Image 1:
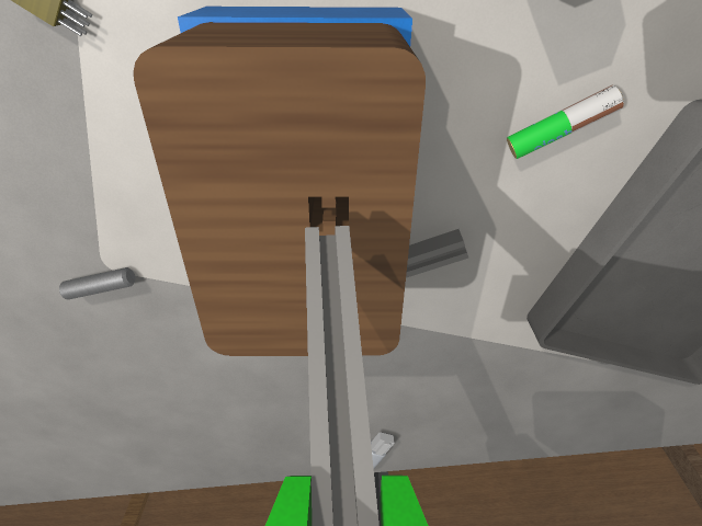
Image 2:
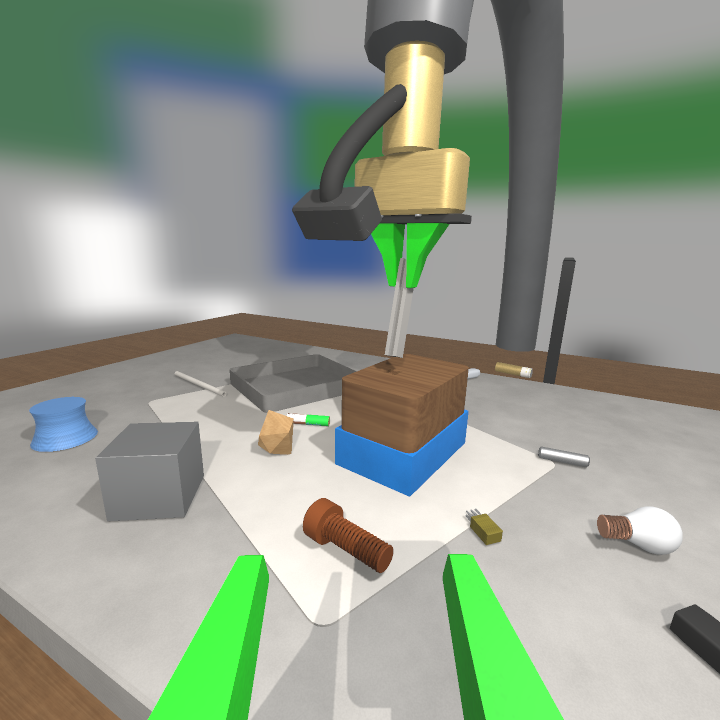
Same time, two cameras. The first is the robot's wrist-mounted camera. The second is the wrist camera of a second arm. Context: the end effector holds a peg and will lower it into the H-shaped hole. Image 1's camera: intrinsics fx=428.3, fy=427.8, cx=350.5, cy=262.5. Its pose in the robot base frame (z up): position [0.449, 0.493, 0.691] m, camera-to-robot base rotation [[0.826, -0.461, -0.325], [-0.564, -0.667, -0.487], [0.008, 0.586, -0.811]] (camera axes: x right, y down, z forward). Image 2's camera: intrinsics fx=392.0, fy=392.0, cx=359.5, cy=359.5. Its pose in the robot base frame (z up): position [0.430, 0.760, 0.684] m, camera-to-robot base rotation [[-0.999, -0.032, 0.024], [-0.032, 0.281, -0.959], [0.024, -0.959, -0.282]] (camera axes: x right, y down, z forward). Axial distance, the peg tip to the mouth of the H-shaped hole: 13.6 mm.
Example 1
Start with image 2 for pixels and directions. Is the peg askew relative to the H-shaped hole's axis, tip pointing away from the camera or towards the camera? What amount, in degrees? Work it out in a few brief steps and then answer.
If it were straight, the peg would be seen about 74° from end-on
It's seen about 93° from end-on
Its back end leans 93 - 74 = 19° away from the camera, so its tip points towards the camera
Final answer: 19° towards

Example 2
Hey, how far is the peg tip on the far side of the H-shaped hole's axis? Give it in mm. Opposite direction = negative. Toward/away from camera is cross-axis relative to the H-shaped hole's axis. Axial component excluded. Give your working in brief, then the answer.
Image 2: tip at (393, 356), H-shaped hole at (392, 371)
Image 1: tip at (327, 240), H-shaped hole at (329, 214)
Let g be the gap along the axis, d the offset away from image 2's camera, and s the offset to the right in image 2
s ≈ -0.1 mm
In image 2 it looks 13.0 mm out along the axis: 0.95 g + 0.31 d = 13.0
In image 1 it looks 0.1 mm across the axis (right is positive): 0.58 d - 0.81 s = 0.1
Solving: g = 13.7 mm, d = 0.0 mm
Final answer: 0.0

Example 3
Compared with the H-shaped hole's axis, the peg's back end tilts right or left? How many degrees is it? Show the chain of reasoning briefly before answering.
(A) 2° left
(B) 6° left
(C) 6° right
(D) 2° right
Tip at (393, 356)
50 mm back along its center line: (403, 297)
If it were straight, that would be at (396, 296)
The difference has a component of 6.6 px right
At about 1.23 px/mm, that's 6.6 / 1.23 = 5.4 mm
Its back end leans asin(5.4 / 50) = 6° that way, so its tip points left
Final answer: C

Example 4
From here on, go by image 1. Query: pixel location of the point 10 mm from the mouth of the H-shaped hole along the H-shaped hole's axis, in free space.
(327, 232)

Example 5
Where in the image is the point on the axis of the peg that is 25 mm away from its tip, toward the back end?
(332, 326)

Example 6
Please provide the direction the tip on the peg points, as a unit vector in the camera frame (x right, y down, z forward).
[-0.08, -0.82, 0.57]

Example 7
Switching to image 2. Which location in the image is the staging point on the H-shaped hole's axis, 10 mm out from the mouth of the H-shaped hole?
(393, 360)

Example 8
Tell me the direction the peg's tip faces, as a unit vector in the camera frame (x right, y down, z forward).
[-0.16, 0.99, -0.03]

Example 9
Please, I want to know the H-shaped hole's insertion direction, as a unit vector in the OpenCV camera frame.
[-0.02, 0.96, 0.28]

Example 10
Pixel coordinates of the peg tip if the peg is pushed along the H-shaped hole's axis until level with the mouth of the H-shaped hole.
(392, 371)

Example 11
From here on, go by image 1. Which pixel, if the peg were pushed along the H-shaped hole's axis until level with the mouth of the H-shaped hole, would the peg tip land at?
(329, 214)
